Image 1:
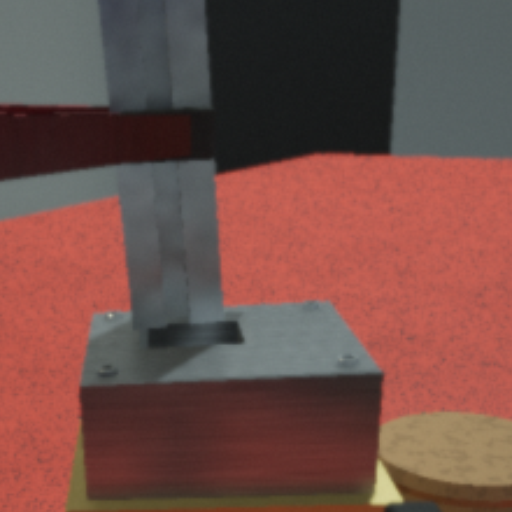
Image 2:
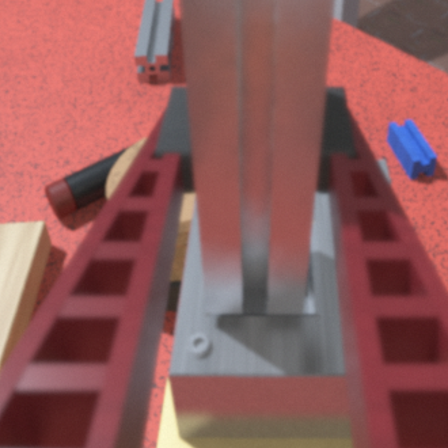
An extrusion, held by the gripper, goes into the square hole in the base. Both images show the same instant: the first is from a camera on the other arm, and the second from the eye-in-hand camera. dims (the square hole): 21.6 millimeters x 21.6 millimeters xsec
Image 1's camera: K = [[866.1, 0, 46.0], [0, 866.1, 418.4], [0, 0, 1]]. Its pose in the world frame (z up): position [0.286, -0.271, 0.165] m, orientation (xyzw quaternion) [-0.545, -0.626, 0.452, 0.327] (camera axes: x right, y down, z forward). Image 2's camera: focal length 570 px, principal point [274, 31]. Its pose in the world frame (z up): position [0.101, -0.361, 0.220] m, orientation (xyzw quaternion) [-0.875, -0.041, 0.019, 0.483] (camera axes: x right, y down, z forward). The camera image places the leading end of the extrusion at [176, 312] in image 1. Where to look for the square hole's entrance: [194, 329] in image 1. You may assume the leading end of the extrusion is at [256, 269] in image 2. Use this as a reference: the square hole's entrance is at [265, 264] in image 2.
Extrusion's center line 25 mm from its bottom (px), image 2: [256, 195]

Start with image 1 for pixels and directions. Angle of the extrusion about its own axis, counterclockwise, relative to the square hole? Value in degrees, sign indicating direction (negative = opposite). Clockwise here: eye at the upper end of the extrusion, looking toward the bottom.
0.0

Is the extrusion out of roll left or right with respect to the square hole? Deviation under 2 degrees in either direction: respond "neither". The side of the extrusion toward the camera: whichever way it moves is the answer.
neither

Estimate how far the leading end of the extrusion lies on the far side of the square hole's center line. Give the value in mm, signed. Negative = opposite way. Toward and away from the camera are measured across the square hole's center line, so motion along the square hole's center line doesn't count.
1.8

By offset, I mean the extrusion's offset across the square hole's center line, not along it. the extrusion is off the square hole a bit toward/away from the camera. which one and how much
away, 1.8 mm
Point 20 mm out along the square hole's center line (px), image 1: [192, 242]
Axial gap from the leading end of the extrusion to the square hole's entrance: 3.6 mm
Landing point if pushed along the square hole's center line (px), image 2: [256, 279]

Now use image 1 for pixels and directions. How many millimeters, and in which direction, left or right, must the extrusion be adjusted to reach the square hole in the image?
3.9 mm, right

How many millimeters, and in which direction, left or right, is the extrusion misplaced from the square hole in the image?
3.9 mm, left
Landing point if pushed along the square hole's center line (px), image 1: [177, 327]
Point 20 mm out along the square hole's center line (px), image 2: [265, 204]

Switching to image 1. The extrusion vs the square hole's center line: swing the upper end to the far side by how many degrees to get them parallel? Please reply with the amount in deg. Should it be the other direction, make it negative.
1.1
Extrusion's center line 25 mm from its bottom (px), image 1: [167, 203]
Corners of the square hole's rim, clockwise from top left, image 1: [146, 318], [237, 313], [247, 341], [147, 345]

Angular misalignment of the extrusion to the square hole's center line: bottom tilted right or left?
Right

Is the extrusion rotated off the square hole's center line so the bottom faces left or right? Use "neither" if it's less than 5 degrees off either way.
neither
